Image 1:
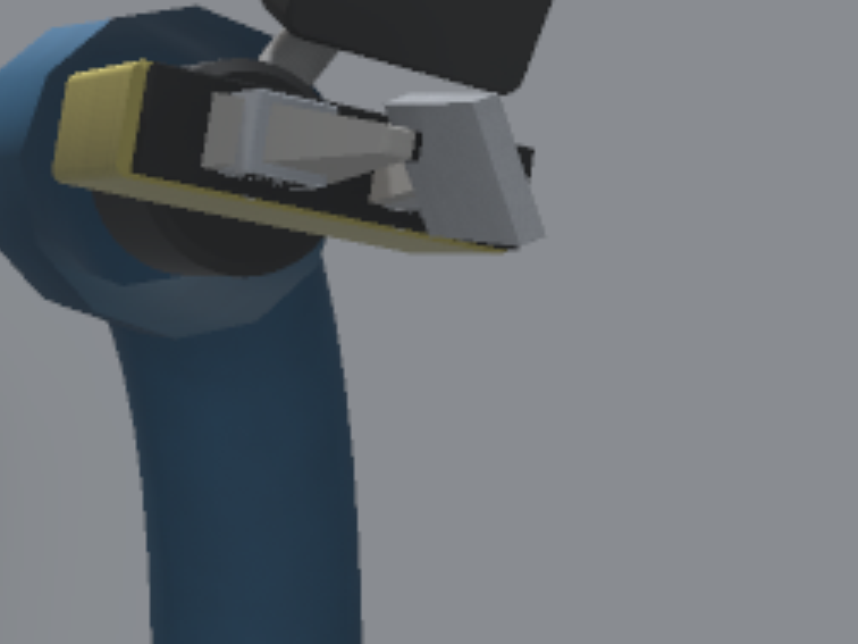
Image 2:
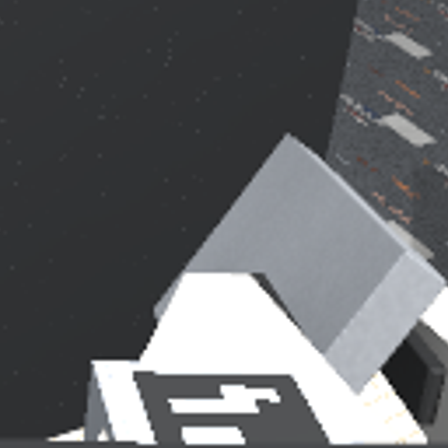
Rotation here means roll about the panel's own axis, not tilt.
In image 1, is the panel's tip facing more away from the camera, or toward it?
Toward

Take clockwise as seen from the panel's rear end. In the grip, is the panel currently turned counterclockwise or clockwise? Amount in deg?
32° clockwise

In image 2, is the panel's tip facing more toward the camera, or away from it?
Away

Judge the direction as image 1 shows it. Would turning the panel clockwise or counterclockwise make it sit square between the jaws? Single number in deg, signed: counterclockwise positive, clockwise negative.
-32

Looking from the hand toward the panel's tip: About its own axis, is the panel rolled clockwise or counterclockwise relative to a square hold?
Clockwise
